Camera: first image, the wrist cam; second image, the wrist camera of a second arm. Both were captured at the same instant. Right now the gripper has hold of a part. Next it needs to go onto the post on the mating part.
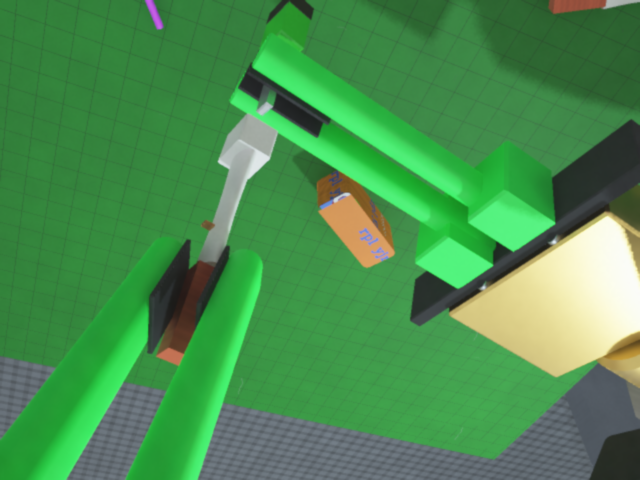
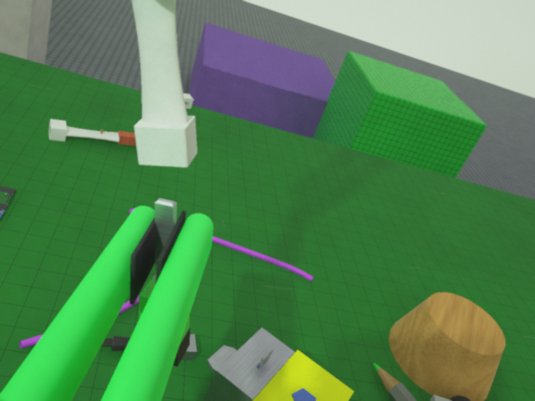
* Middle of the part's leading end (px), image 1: [252, 133]
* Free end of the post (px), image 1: [264, 110]
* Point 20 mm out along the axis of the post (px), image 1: [251, 154]
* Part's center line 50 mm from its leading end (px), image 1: [204, 276]
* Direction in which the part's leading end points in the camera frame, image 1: [0.18, -0.81, 0.56]
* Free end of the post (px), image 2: [165, 200]
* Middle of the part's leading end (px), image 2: [168, 158]
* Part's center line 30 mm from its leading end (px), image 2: [157, 44]
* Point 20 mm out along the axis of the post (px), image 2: [166, 133]
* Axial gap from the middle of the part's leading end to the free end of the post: 12.1 mm
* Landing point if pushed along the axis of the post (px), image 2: [168, 198]
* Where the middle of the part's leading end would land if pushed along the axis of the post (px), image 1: [260, 107]
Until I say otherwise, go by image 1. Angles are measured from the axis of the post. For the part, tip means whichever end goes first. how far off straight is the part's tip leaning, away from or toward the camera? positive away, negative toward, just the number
-5.4°
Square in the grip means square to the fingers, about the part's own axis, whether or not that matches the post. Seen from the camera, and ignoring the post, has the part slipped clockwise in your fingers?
Yes
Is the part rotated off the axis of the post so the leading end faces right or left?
Right
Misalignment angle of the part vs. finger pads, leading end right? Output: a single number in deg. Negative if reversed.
3.1
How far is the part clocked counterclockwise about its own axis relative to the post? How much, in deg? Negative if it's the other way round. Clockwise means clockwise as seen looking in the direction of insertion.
6.4
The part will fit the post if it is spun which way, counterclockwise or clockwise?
clockwise
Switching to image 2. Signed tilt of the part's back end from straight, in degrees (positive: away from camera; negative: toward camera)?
+2.0°
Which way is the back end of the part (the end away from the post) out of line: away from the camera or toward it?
Away from the camera
